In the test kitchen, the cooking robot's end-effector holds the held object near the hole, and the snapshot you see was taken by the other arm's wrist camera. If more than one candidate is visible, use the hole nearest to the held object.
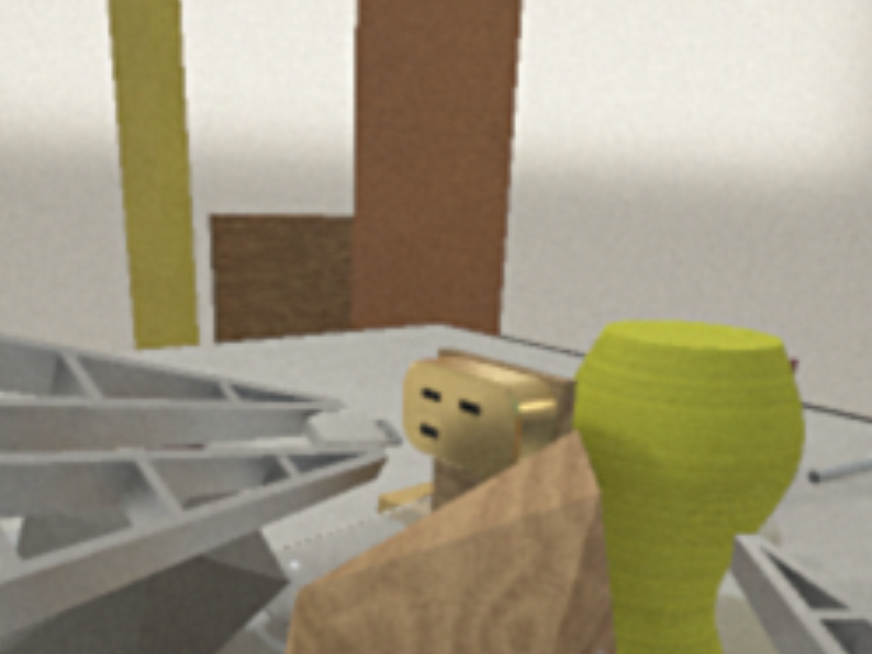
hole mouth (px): (469, 407)
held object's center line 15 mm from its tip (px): (345, 434)
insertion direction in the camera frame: [0.78, -0.21, 0.59]
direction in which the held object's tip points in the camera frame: [0.68, -0.14, 0.72]
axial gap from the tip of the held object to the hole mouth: 23.6 mm
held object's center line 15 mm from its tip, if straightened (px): (339, 440)
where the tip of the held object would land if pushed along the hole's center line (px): (469, 420)
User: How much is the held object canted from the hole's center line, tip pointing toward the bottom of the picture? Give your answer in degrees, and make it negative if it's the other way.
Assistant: +5
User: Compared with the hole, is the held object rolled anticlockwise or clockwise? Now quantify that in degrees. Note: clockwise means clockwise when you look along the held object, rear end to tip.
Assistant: Can't tell exactly from this view: probably between 35° clockwise and 4° anticlockwise. A closer look or another angle would help.
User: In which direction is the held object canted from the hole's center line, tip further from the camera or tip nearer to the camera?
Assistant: further
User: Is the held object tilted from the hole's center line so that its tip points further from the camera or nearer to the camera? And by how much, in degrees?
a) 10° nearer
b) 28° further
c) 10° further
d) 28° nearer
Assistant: c
